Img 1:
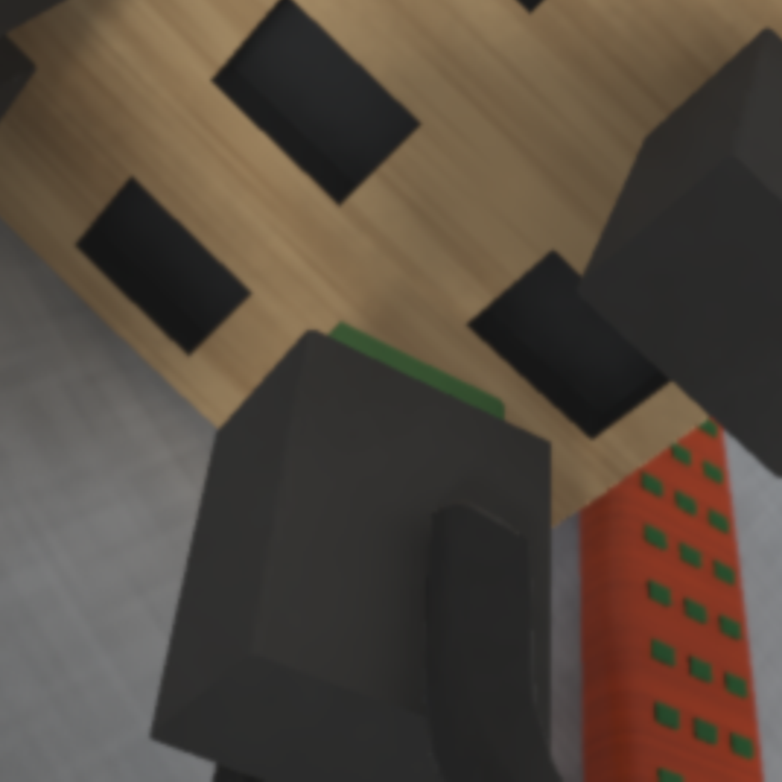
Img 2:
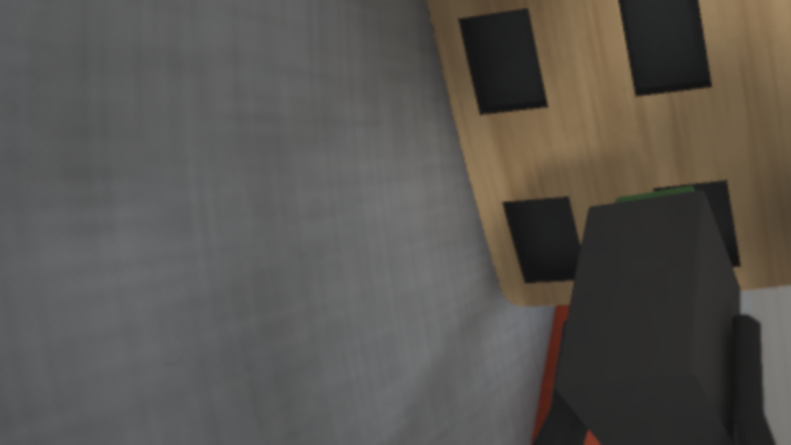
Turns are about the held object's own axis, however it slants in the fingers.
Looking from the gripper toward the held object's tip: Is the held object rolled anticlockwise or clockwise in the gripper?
anticlockwise

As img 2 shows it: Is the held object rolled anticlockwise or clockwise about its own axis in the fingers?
anticlockwise
